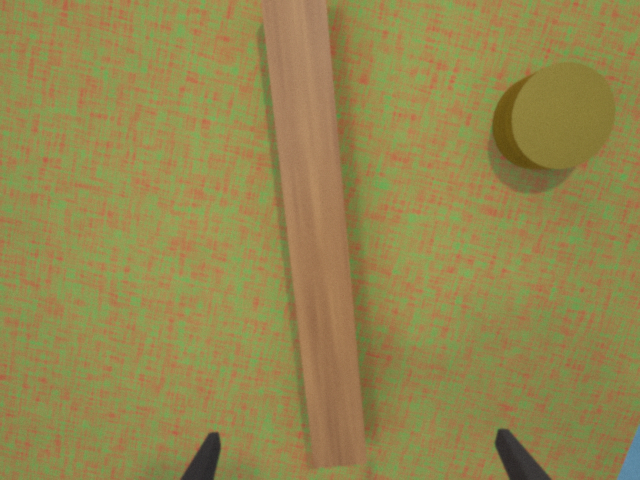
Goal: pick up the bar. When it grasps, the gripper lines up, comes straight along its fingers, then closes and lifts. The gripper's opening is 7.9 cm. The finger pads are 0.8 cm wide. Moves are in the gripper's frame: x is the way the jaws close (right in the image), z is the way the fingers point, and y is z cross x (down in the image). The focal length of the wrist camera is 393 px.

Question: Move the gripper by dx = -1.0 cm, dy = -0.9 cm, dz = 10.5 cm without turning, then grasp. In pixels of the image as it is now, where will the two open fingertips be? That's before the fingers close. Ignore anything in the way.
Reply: [245, 252] and [396, 250]

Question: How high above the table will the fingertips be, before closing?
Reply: 1.7 cm

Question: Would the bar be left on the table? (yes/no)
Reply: no

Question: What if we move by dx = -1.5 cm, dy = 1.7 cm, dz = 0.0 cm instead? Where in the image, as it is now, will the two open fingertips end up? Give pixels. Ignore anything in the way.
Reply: [178, 479] and [438, 477]

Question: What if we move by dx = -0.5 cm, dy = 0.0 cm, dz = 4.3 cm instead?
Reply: [231, 342] and [435, 339]

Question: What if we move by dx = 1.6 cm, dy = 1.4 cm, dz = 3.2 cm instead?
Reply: [286, 390] and [497, 388]

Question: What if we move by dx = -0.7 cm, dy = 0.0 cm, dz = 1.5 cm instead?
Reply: [209, 397] and [456, 395]

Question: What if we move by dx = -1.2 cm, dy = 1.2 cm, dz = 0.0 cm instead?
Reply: [186, 468] and [450, 465]

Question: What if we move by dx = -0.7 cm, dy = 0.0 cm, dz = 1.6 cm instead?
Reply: [209, 395] and [452, 392]

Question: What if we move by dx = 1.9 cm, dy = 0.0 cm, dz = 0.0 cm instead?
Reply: [284, 438] and [560, 435]
